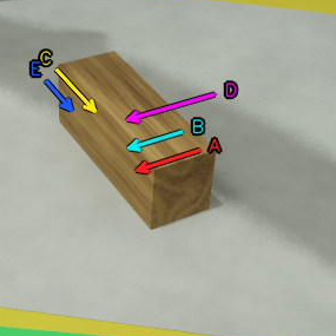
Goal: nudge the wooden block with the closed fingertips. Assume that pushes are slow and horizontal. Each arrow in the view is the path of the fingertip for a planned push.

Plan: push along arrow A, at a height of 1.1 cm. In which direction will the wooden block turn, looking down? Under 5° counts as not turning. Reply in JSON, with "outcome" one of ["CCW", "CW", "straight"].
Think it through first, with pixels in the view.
The push goes from (199, 150) to (137, 170).
In the view, it goes mostly left.
The center of mass is at (131, 134). Projected to the push's height, it's at (130, 149).
The push's line passes below the center of mass.
Pushing left, below the center of mass, turns it clockwise.
Answer: {"outcome": "CW"}
